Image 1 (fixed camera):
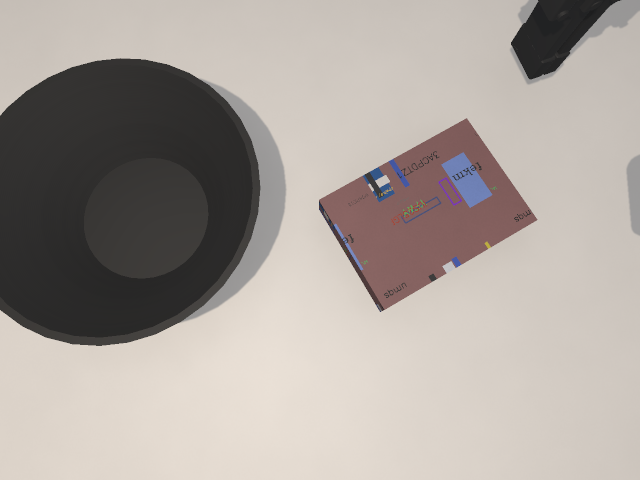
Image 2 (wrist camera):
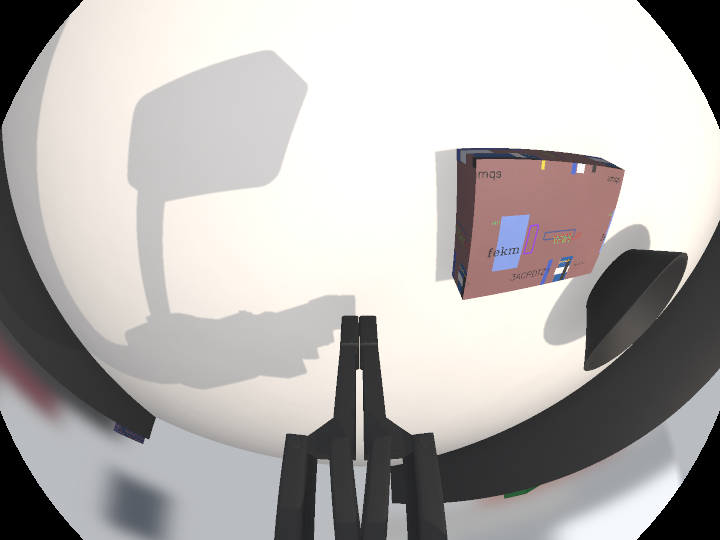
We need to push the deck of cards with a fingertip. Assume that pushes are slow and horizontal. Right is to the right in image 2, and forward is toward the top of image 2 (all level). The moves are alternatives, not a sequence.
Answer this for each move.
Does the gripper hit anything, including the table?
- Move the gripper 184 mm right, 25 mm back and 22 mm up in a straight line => Yes.
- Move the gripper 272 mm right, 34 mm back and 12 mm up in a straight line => Yes.
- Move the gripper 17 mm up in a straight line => No.
